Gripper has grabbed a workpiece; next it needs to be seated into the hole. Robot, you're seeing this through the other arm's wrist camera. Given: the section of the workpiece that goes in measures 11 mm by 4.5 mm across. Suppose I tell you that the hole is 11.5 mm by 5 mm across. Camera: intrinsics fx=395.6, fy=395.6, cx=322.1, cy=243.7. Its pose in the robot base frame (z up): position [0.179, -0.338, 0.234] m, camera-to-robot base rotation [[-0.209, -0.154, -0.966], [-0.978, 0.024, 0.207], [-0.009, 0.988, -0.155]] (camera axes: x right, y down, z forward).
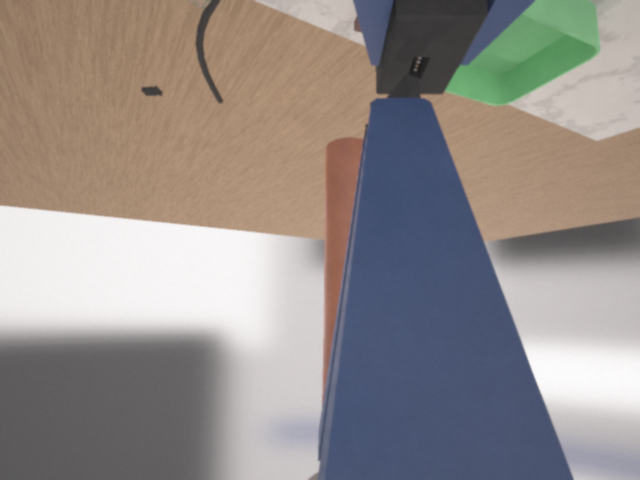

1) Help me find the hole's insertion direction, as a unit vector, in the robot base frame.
[0.00, 0.01, -1.00]
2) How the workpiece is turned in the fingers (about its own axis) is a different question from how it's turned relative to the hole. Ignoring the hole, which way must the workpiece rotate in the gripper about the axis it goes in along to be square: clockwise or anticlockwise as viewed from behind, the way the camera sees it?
anticlockwise
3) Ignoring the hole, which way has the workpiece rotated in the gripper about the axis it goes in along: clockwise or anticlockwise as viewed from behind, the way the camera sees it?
clockwise
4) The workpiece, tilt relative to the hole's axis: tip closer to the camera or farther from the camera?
Farther
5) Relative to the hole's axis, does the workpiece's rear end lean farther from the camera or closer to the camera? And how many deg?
Closer, 14°
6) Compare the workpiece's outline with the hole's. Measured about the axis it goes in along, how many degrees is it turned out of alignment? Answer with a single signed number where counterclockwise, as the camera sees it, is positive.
-25 degrees
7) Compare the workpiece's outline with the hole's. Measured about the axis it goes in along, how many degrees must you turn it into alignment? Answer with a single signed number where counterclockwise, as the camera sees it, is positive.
+25 degrees
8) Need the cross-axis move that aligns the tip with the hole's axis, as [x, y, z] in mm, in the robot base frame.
[-0.7, -5.2, 0.0]
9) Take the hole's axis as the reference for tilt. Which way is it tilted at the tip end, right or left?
left
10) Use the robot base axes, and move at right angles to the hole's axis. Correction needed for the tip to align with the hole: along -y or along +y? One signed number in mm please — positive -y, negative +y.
5
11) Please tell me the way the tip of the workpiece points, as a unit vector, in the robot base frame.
[-0.25, 0.06, -0.97]
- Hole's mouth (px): [417, 68]
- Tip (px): [401, 87]
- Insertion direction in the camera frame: [0.00, -0.99, 0.16]
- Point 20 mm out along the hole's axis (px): [420, 127]
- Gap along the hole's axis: 6 mm
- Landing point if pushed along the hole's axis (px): [401, 69]
